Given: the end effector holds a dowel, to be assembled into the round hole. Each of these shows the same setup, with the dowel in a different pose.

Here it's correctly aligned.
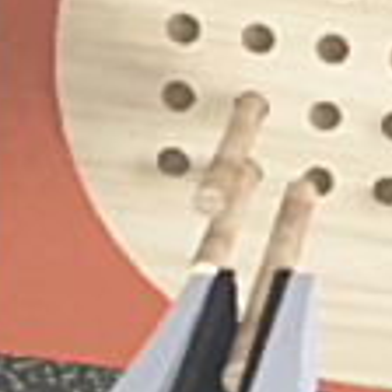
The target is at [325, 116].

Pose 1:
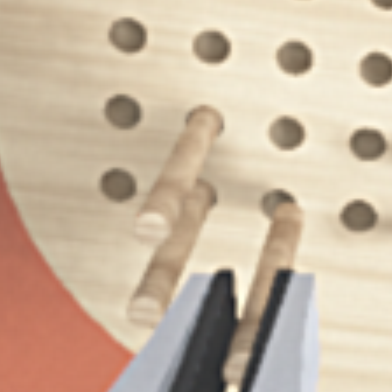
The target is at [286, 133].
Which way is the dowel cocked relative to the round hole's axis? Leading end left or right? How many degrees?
0°
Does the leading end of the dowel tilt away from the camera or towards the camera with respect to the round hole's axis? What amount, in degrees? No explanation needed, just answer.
5° away
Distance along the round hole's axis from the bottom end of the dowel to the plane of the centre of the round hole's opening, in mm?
4.5 mm

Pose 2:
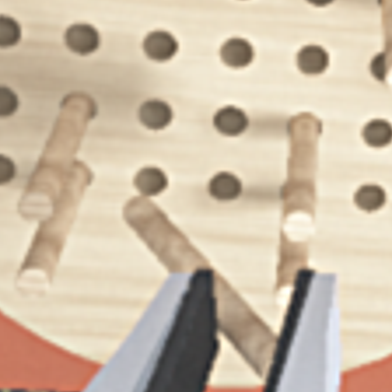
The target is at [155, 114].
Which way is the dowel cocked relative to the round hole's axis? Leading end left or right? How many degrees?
27° left
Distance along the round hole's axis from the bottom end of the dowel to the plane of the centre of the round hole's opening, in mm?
29.2 mm

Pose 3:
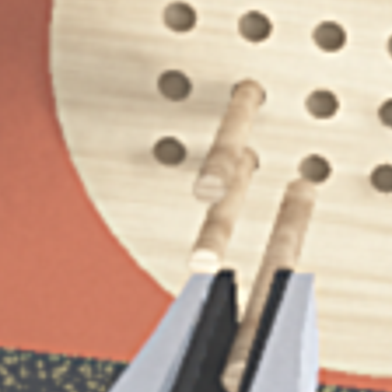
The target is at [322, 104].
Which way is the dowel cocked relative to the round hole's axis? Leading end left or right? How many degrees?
1° right
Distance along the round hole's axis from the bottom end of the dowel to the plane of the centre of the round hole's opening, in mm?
26.1 mm

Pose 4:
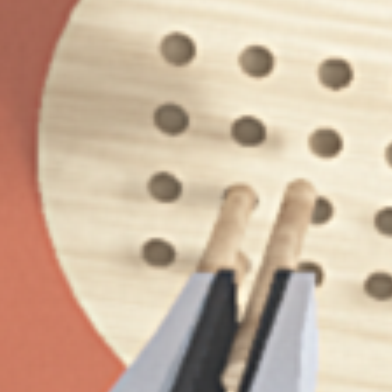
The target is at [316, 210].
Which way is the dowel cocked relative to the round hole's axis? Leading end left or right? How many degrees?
0°
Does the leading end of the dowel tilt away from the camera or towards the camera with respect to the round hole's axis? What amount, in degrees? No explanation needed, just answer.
1° away
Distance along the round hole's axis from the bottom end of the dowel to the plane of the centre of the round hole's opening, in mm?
14.0 mm

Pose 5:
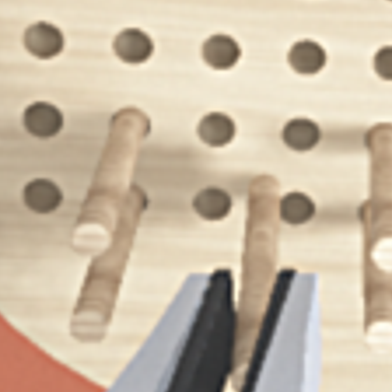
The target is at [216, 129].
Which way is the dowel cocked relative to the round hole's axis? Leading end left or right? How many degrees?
1° left
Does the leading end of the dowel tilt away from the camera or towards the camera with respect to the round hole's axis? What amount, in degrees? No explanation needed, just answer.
1° towards
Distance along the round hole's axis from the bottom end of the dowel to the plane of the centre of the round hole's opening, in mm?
0.2 mm

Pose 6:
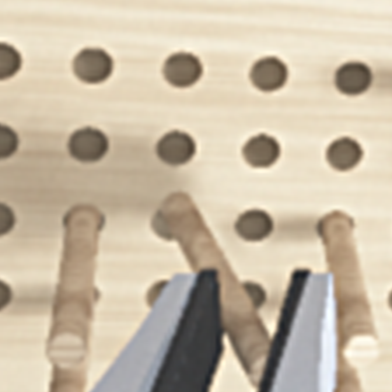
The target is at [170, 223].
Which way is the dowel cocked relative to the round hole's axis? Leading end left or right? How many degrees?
13° left
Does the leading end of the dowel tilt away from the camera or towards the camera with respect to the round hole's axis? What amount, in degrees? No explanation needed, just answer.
1° away
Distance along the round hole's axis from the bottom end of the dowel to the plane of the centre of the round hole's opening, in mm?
0.6 mm
